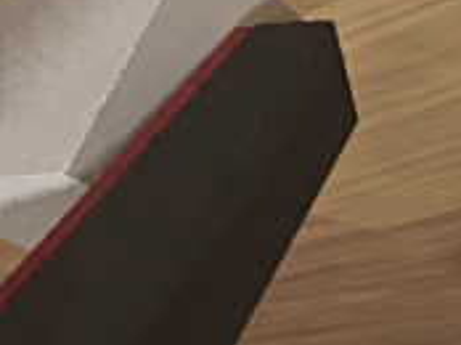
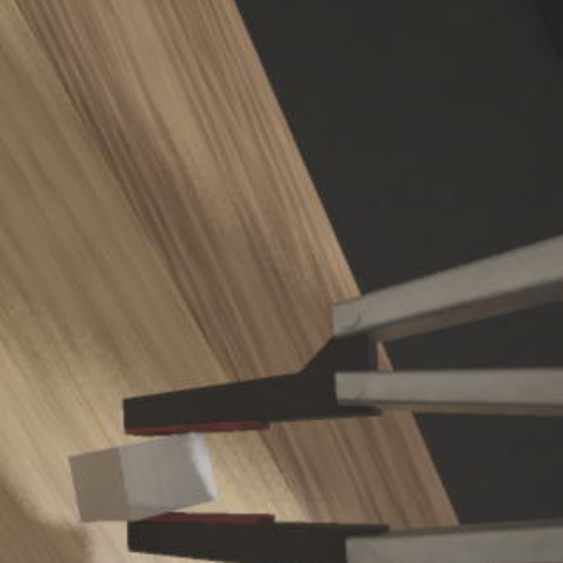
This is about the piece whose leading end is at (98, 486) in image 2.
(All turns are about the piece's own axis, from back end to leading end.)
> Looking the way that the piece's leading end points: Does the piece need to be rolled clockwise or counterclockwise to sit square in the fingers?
Counterclockwise
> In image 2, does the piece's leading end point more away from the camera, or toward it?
Toward
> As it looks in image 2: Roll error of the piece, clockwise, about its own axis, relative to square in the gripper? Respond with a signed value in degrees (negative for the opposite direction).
-3.8
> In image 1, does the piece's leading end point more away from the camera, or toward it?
Away
